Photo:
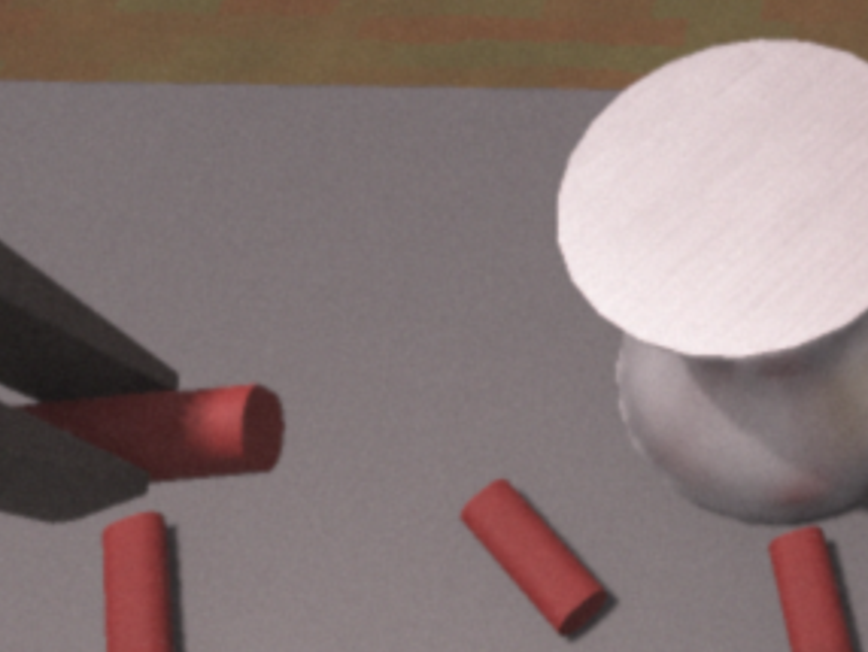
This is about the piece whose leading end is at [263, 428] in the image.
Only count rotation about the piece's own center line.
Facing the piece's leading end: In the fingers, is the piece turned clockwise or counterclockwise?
counterclockwise

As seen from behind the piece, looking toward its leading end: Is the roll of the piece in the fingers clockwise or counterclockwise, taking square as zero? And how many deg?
clockwise, 15 degrees

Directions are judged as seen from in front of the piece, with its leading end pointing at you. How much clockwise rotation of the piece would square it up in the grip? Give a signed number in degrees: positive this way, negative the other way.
15
